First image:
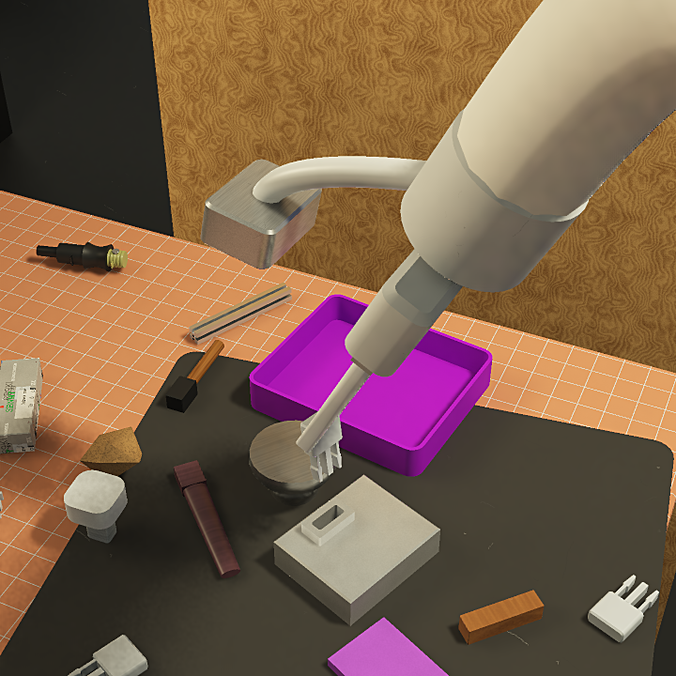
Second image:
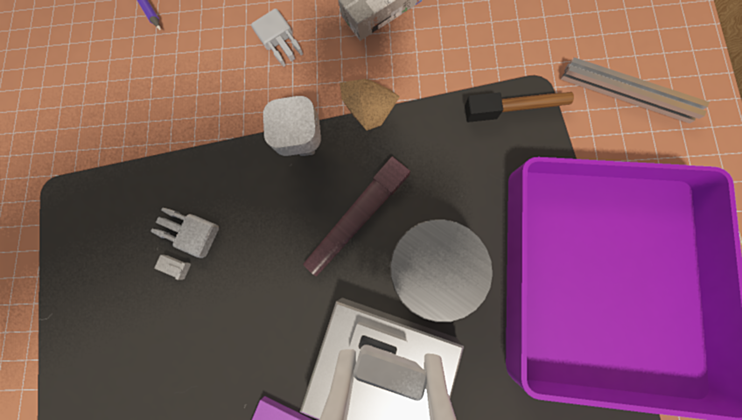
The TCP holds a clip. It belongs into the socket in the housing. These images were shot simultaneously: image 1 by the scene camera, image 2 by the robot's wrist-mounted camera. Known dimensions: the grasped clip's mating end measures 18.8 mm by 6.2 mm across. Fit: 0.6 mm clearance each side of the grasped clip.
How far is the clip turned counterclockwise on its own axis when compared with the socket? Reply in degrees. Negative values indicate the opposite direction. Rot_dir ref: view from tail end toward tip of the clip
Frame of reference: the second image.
1
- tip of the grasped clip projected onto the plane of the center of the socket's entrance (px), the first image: [327, 509]
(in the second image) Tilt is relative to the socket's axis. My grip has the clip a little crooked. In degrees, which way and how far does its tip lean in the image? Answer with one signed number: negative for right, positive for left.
4°
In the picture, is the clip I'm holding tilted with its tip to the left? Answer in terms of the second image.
Yes
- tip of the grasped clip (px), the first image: [327, 472]
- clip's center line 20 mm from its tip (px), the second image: [387, 366]
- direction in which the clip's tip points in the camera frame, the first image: [0.11, 0.84, 0.53]
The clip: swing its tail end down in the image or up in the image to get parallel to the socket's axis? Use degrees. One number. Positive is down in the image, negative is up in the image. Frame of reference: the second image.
9
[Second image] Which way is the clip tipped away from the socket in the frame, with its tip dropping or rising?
dropping
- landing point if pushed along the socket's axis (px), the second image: [387, 341]
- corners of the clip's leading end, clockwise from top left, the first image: [312, 477], [333, 462], [341, 466], [320, 482]
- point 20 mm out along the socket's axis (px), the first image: [327, 493]
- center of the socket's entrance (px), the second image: [377, 347]
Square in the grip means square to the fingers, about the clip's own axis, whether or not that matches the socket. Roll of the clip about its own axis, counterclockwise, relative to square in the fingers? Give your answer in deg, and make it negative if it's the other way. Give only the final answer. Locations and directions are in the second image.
-15
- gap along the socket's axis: 30.4 mm
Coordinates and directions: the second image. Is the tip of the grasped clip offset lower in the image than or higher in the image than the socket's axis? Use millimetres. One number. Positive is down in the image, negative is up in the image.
-3.0
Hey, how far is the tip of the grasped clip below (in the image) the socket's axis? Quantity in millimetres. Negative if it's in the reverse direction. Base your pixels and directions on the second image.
-3.0
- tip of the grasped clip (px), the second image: [385, 359]
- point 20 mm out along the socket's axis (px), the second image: [375, 359]
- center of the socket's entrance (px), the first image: [328, 517]
